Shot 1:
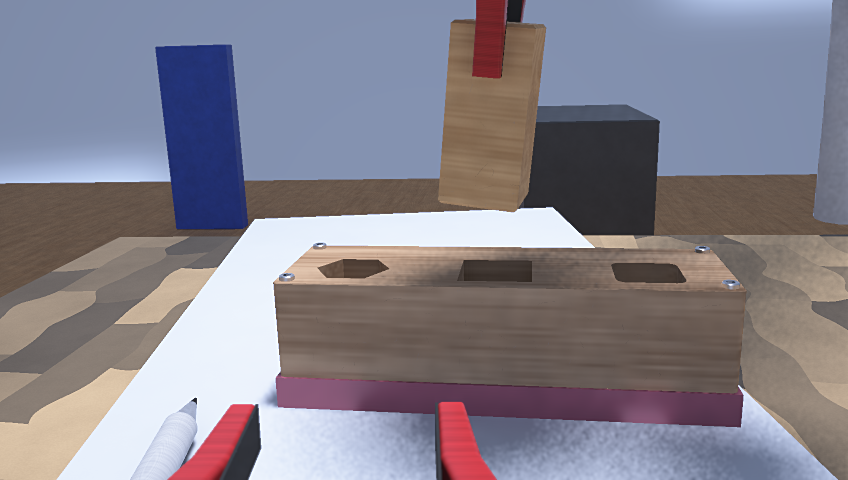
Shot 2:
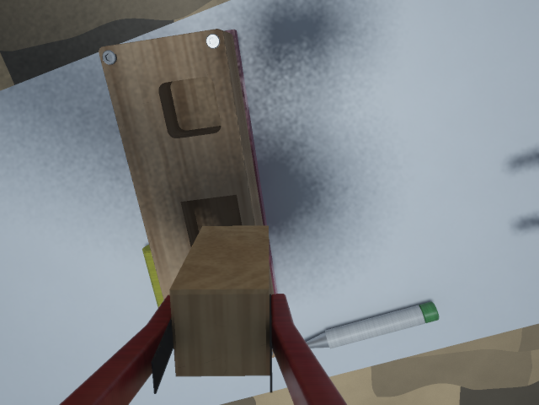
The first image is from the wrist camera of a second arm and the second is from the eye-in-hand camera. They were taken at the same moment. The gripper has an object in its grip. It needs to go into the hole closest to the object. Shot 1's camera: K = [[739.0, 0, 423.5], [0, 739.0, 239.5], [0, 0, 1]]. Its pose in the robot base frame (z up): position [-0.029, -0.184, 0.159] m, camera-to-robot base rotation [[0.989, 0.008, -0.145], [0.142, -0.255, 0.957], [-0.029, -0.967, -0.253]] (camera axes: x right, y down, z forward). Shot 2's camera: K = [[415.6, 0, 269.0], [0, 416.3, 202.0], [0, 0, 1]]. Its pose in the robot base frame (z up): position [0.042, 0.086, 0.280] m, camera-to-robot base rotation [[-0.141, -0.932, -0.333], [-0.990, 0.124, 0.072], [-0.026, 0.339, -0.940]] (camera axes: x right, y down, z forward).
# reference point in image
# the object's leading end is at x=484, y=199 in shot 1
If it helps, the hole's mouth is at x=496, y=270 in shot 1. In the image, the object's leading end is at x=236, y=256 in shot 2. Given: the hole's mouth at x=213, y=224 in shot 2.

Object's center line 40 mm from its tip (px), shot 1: x=493, y=103
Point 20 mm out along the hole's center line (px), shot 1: x=495, y=227
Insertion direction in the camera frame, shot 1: [0.03, 0.97, 0.25]
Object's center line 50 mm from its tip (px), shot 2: x=227, y=304
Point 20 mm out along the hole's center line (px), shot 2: x=208, y=239
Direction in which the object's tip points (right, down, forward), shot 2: [0.00, -0.24, 0.97]
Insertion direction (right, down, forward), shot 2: [0.03, -0.34, 0.94]
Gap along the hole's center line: 36 mm
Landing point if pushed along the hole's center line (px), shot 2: x=242, y=227
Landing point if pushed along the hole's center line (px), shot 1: x=485, y=281
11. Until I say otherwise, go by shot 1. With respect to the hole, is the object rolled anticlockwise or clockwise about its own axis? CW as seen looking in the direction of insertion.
Clockwise
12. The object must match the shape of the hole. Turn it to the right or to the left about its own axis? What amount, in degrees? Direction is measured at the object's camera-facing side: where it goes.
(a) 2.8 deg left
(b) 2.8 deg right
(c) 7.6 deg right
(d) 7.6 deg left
c
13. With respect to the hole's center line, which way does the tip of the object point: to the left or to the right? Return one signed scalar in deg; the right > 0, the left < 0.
-5.5
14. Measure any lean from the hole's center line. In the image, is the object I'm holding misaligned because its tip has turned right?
No
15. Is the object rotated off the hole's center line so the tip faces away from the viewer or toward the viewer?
Away
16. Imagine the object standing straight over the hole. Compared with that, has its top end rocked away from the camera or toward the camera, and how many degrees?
Toward the camera, 2.8 degrees.
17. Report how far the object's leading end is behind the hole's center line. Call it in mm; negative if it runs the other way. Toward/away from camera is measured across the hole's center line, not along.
-16
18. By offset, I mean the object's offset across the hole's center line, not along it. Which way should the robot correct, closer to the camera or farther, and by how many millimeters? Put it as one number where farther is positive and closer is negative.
+16 mm
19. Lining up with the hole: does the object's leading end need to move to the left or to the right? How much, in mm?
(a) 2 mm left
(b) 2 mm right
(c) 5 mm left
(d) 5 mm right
d
